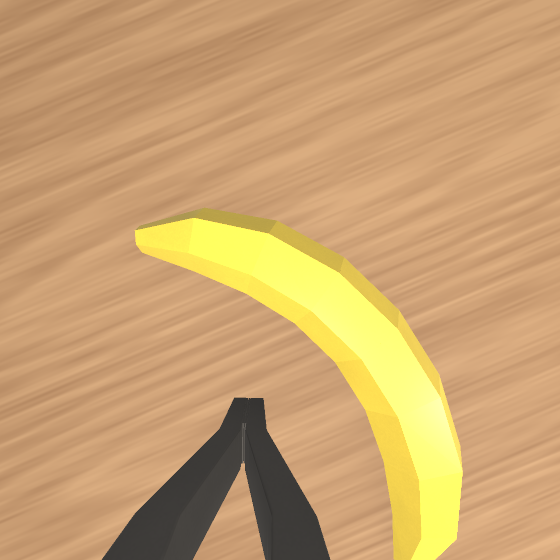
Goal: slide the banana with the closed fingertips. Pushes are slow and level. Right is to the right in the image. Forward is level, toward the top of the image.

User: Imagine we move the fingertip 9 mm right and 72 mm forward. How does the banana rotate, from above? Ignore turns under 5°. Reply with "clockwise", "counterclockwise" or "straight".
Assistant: clockwise

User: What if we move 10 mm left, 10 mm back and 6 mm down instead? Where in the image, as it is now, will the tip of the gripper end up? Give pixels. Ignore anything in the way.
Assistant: [226, 433]
